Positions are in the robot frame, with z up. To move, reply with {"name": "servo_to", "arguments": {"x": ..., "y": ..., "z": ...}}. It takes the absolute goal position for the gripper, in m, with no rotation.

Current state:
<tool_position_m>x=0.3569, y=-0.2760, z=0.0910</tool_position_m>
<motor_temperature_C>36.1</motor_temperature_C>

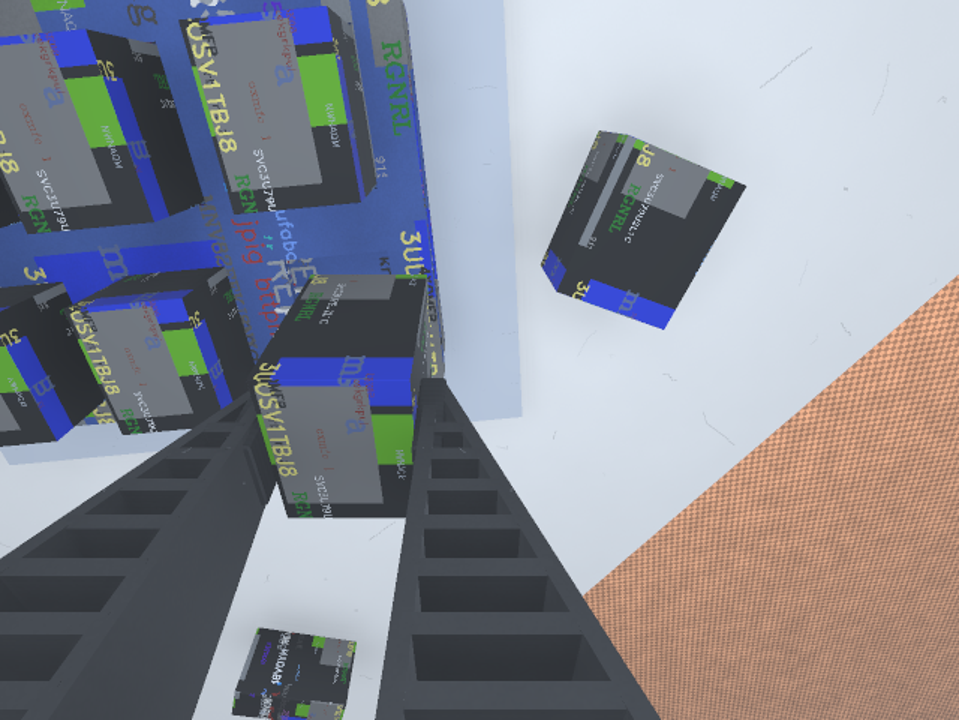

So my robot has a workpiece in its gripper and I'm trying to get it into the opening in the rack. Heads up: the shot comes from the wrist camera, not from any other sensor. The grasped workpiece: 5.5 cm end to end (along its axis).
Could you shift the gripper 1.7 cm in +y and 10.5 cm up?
{"name": "servo_to", "arguments": {"x": 0.3569, "y": -0.2590, "z": 0.1960}}
